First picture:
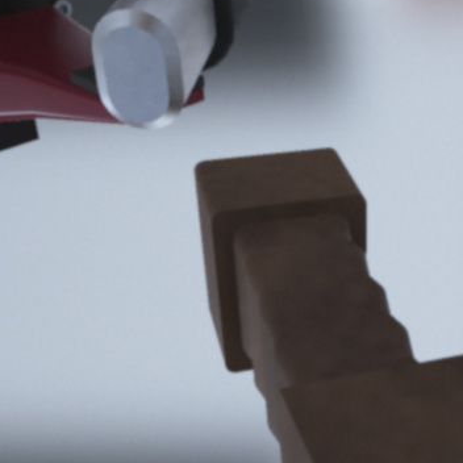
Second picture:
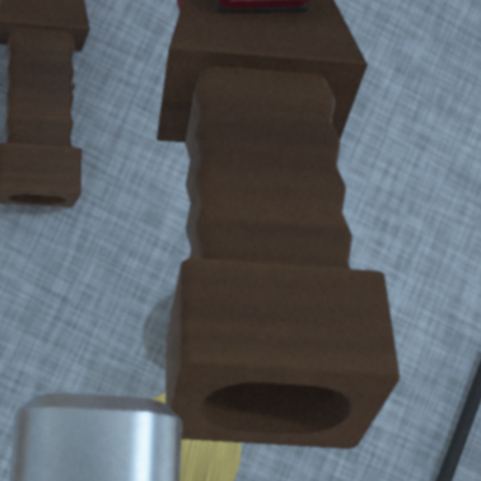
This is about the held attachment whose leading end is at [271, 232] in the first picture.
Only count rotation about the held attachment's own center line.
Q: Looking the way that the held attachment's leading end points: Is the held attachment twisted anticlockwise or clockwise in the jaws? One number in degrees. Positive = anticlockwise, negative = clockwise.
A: 0
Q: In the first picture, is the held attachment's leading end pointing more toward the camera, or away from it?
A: Away
